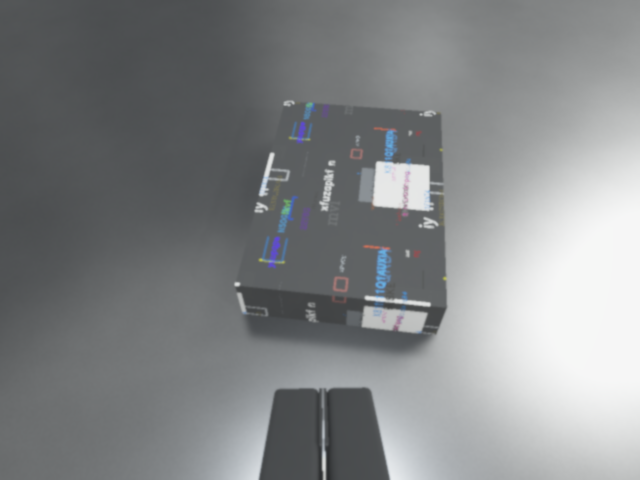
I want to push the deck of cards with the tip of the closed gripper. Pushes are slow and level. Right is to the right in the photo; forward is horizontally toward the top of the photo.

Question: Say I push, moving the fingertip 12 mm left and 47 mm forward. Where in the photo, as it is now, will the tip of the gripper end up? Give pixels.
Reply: (284, 266)

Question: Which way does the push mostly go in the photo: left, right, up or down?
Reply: up

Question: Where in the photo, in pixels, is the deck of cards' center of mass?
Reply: (351, 203)

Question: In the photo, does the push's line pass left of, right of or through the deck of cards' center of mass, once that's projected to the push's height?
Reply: Left of it

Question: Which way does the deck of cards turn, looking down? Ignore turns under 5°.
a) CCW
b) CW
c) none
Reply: b

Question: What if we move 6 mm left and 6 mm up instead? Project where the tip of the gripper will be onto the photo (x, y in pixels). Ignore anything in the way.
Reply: (298, 415)

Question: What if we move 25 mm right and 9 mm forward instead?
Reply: (419, 385)
